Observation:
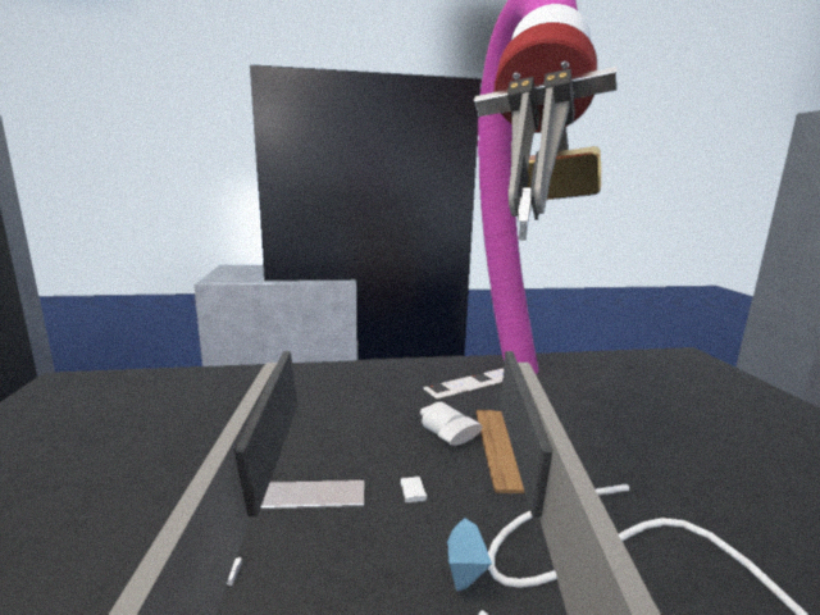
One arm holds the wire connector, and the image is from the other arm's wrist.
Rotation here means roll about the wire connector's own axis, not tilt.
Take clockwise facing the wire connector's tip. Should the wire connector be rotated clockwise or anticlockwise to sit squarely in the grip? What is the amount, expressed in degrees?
11.2° anticlockwise
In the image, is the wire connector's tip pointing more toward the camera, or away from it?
toward
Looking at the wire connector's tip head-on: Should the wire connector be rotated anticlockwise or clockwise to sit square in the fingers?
anticlockwise
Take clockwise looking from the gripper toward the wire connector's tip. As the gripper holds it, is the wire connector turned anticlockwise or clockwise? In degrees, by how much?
11.2° anticlockwise
